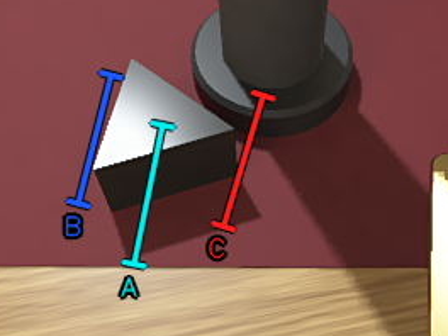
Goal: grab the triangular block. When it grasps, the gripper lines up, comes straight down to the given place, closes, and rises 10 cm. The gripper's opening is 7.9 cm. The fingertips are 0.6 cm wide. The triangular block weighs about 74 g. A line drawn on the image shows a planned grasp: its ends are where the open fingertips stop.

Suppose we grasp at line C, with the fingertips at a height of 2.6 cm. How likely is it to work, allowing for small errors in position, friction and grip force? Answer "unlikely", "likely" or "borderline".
unlikely
